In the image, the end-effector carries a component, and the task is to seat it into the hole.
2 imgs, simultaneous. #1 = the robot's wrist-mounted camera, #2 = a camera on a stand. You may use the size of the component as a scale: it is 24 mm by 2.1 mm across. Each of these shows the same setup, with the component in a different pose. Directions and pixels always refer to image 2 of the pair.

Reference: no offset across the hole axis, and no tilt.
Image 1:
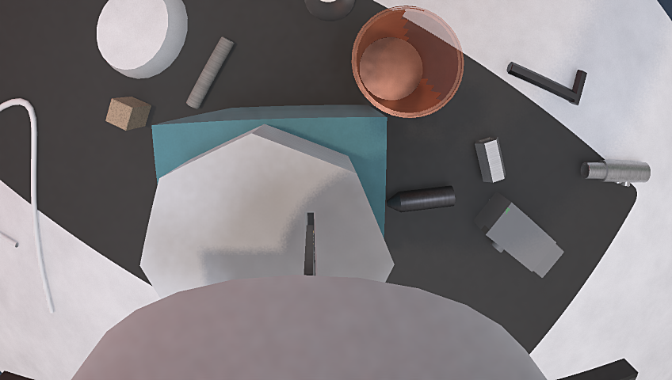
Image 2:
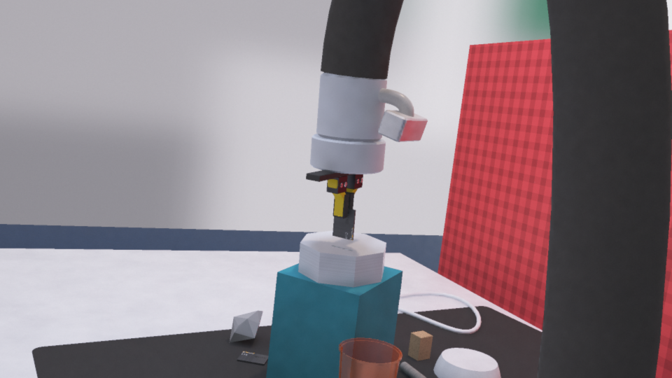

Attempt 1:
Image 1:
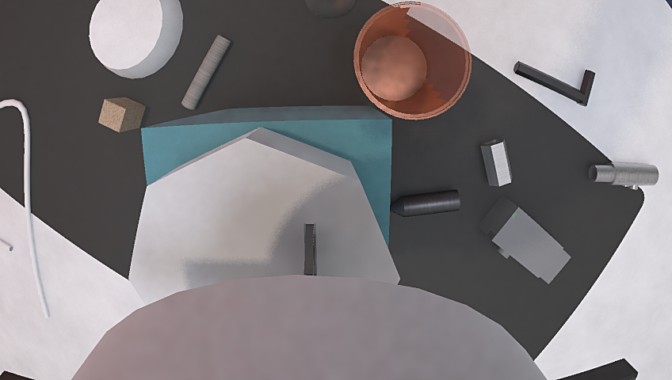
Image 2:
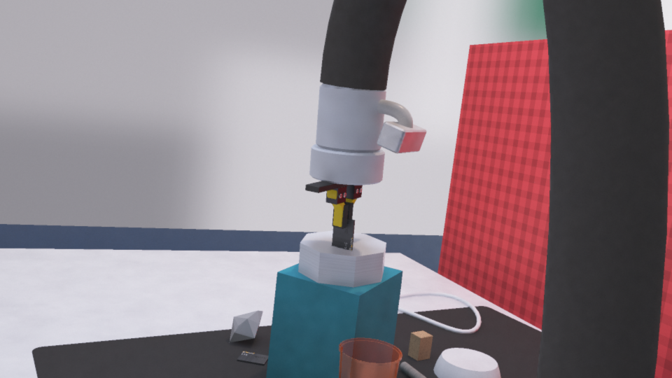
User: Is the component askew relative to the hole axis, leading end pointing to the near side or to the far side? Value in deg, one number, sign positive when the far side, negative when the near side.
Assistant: 0
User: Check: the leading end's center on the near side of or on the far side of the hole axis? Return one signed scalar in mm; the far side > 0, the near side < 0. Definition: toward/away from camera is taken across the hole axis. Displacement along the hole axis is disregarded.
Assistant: -0.1
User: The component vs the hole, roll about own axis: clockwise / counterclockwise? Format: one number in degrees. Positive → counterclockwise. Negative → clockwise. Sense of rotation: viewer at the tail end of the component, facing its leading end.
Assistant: 0
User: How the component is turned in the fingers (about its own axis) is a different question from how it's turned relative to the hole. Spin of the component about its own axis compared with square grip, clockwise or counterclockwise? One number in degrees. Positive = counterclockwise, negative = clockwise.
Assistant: 0
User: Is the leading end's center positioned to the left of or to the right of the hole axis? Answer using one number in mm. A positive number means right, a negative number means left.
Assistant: +0.1

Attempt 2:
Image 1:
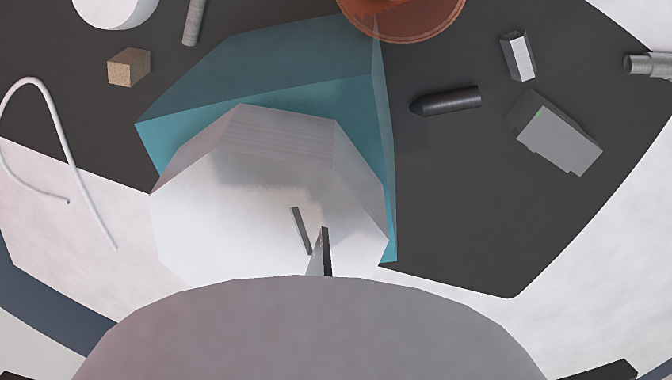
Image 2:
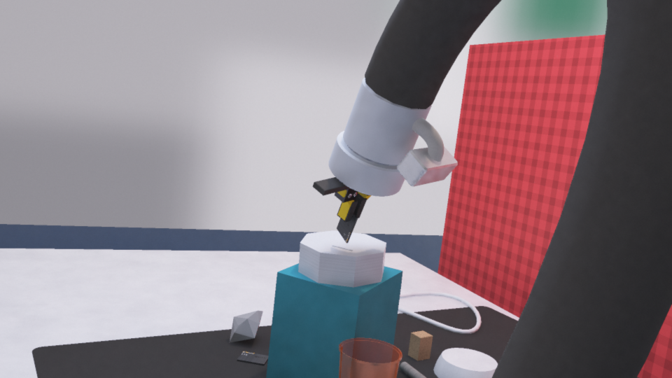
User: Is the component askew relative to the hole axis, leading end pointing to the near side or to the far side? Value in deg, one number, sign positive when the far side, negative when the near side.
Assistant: +19
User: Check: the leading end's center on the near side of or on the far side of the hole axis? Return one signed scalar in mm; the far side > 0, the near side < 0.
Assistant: -5.5
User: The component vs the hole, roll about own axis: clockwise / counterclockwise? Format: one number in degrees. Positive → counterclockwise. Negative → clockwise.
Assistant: -29
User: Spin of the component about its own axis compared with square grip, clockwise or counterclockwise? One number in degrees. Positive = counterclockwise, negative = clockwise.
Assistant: -19
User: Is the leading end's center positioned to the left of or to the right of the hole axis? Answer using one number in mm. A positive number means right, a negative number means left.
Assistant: -1.0

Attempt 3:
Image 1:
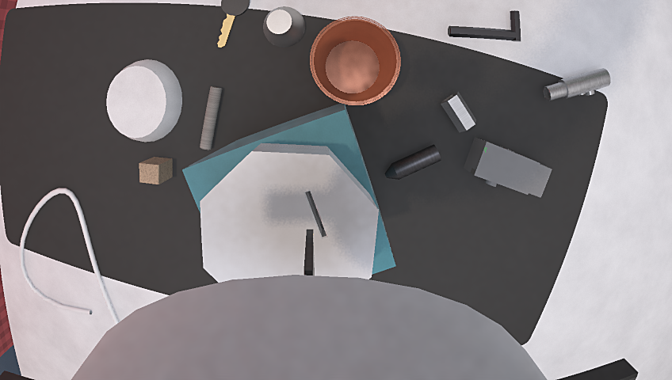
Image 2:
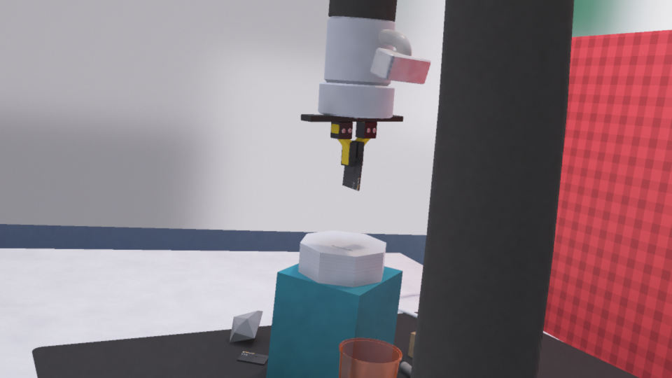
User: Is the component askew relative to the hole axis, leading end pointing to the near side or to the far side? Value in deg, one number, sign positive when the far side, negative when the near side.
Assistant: +2
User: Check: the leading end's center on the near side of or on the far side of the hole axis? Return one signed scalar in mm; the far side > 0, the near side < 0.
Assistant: -1.5
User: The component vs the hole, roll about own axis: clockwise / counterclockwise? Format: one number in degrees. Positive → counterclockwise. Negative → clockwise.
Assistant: -18
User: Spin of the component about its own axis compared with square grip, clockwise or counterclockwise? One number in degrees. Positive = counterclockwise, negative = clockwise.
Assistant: 0
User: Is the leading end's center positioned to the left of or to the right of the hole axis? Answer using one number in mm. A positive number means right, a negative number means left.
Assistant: +4.0

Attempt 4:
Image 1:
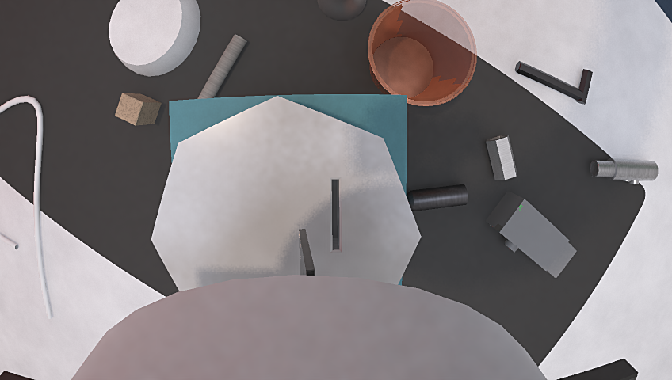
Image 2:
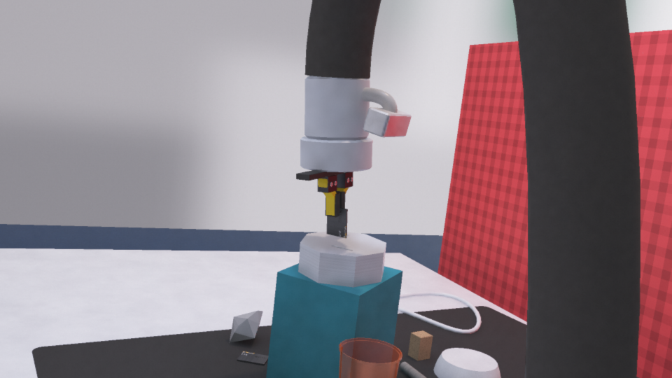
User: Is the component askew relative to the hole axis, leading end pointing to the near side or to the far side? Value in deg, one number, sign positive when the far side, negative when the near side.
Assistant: +5
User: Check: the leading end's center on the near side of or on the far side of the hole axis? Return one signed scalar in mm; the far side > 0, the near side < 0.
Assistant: +16.3
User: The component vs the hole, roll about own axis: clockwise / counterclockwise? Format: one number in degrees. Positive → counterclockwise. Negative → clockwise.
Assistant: 0
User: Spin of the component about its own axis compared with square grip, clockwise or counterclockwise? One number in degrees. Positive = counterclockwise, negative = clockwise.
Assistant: 0
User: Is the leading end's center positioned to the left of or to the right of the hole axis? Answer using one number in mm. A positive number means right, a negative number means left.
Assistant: -6.6

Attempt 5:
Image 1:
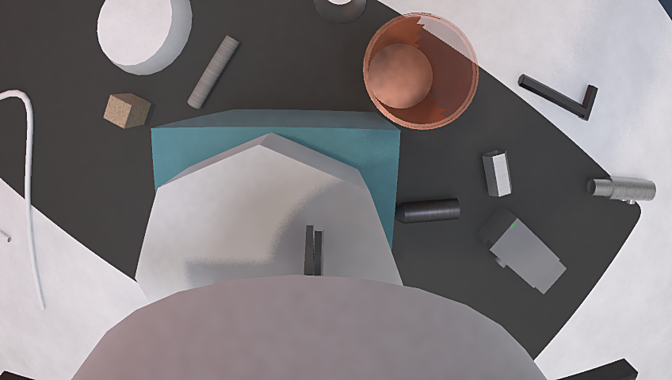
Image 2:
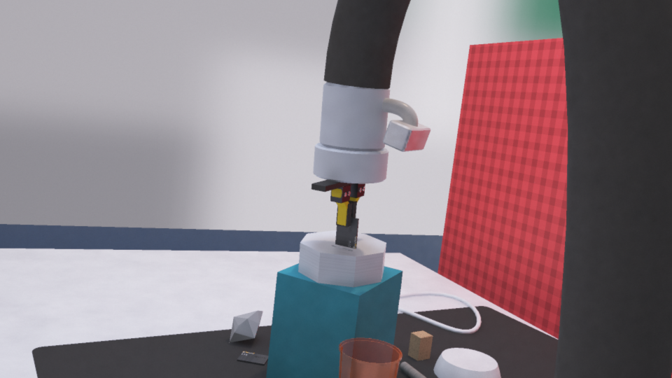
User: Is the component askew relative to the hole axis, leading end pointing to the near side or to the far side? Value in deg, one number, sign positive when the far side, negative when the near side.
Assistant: 0
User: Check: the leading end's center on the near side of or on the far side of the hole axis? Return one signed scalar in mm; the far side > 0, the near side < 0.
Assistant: +0.5
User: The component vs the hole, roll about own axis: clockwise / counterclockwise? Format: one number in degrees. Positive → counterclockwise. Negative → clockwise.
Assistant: +2
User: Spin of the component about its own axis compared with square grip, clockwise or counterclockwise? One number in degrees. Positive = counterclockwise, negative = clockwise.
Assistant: 0
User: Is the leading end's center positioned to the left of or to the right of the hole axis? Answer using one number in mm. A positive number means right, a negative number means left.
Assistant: +3.7
